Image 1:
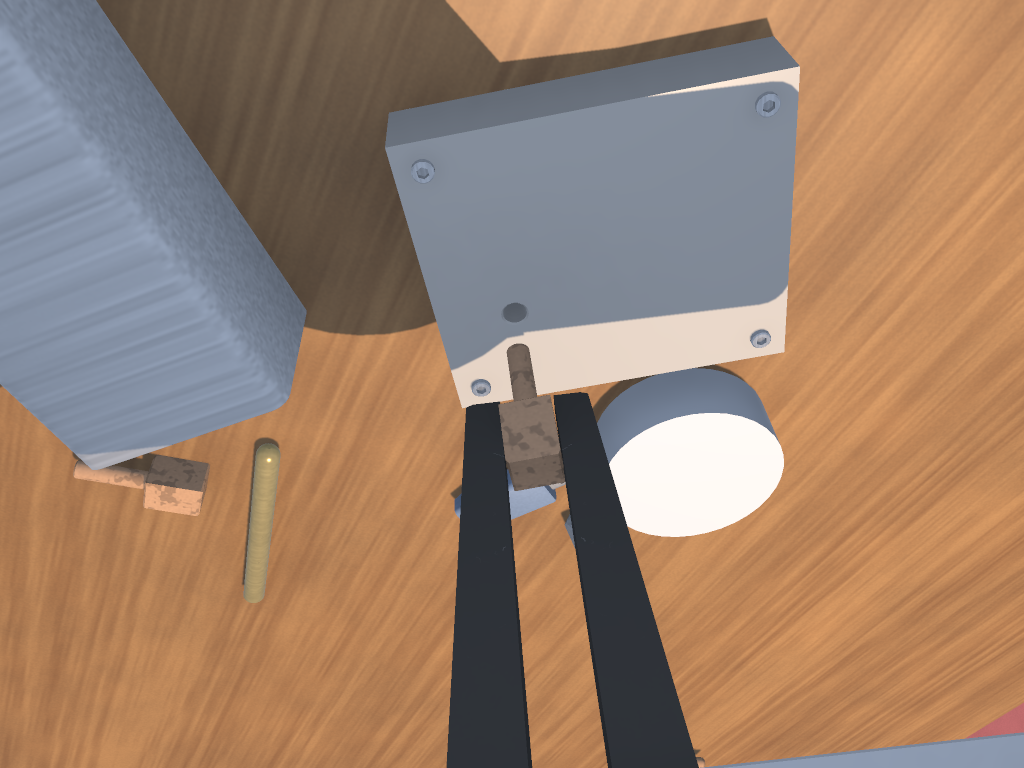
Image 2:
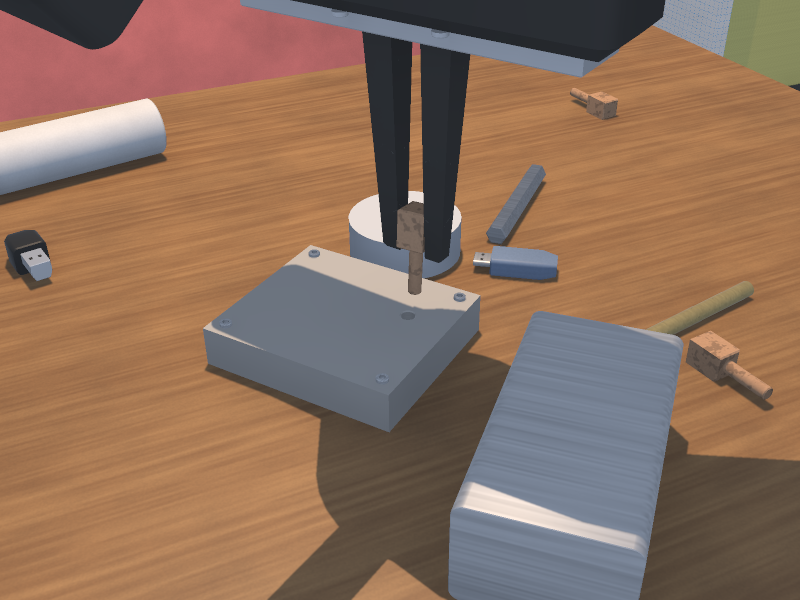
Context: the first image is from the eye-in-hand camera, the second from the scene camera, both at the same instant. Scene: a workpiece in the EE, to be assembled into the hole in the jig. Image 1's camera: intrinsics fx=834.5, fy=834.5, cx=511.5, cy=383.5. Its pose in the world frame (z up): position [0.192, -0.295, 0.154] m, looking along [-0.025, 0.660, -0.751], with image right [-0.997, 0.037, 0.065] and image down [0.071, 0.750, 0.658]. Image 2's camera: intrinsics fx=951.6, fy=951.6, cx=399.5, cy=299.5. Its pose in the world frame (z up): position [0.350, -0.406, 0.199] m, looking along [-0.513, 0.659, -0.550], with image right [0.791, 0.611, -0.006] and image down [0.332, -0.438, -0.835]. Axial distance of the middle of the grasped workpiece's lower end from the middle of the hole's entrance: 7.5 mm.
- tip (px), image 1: (517, 350)
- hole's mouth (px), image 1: (514, 313)
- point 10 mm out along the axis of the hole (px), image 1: (518, 343)
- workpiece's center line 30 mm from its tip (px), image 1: (536, 468)
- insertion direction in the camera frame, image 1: [-0.07, -0.66, 0.75]
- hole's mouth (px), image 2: (408, 315)
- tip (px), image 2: (414, 292)
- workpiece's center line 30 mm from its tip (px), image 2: (417, 210)
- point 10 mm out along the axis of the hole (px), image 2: (407, 290)
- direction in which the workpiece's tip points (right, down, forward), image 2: [-0.03, 0.89, 0.46]
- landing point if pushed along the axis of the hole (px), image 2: (414, 310)
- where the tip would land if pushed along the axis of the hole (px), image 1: (515, 327)
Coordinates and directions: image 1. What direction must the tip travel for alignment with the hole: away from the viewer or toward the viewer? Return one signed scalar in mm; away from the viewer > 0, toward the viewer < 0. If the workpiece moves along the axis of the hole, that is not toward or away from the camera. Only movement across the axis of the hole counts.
-4
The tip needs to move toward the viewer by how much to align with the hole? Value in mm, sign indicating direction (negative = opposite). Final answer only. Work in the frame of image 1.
4
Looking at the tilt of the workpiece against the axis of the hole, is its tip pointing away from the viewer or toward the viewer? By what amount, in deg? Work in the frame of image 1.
toward, 6°
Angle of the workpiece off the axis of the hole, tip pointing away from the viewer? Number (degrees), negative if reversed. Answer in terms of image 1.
-6
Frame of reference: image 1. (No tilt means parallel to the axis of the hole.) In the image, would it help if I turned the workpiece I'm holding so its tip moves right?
Yes
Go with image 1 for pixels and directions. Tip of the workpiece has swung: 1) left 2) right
1
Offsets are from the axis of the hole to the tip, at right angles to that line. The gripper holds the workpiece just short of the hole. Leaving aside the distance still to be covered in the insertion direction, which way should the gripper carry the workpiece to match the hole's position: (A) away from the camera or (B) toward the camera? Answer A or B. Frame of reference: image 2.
B
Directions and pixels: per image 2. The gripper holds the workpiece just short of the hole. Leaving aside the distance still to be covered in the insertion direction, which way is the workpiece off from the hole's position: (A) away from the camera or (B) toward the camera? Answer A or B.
A
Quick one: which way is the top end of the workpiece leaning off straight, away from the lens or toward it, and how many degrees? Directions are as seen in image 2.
Away from the lens, 6°
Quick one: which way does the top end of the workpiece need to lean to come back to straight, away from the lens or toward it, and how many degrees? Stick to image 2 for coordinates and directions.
Toward the lens, 6°
